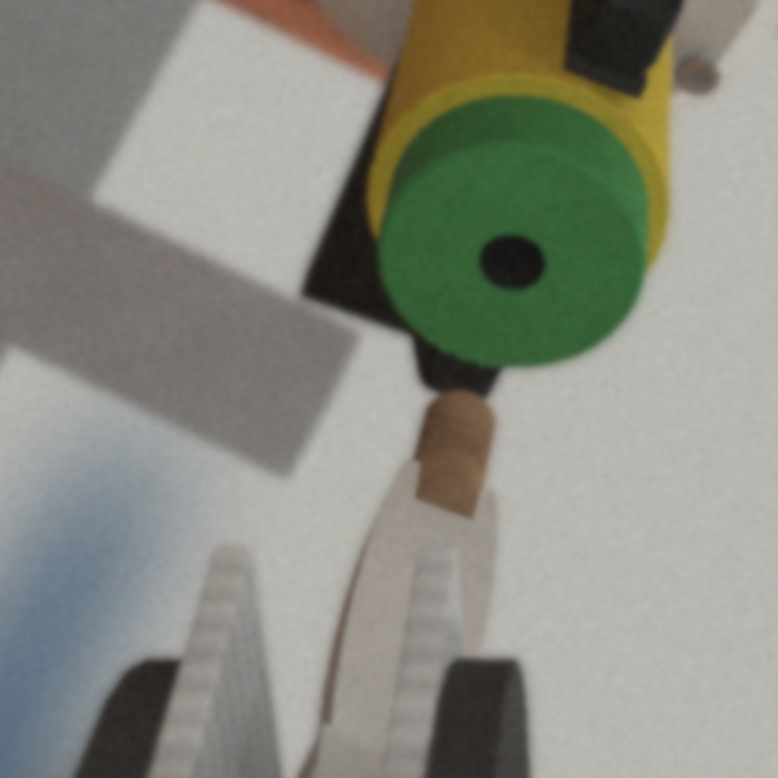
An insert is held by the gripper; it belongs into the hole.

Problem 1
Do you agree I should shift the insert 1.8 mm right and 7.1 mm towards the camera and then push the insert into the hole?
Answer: No. That move goes the wrong way. Tilt the insert's back end 3 degrees right, pivoting on its leading end. Move the insert 1.8 mm right and 7.1 mm away from the camera. Then slide it straight in.
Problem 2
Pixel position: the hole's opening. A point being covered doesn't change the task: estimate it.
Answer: (512, 262)
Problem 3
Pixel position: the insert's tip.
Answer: (460, 418)
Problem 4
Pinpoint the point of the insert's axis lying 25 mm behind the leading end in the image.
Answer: (379, 763)
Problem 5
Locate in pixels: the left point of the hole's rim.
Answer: (478, 257)
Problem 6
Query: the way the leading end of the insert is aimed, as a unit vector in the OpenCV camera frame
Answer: [0.05, -0.51, 0.86]
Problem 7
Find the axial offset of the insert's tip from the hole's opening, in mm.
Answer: 27.0 mm
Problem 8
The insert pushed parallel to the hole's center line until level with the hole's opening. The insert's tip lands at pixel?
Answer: (497, 169)
